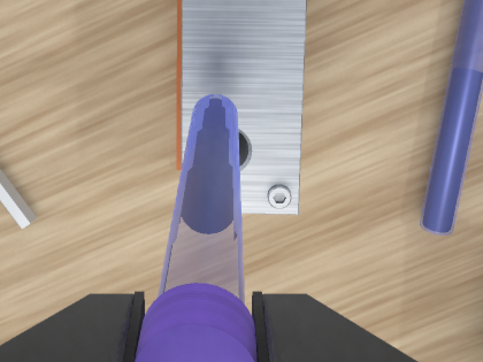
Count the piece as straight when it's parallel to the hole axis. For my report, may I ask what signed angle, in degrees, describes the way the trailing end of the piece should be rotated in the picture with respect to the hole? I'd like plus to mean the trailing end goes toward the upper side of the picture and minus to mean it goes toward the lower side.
+3°
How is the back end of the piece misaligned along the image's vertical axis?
Tilted down
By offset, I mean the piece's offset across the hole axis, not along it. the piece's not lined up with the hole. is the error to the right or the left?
to the left
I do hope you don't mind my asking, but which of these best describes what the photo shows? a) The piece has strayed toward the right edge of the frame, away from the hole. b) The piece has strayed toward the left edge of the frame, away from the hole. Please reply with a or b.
b
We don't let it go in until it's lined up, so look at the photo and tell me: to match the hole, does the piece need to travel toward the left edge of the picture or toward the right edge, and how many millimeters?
Toward the right edge, 2.9 mm
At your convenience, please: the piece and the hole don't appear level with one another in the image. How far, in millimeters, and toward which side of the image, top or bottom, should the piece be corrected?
Toward the bottom, 12.6 mm
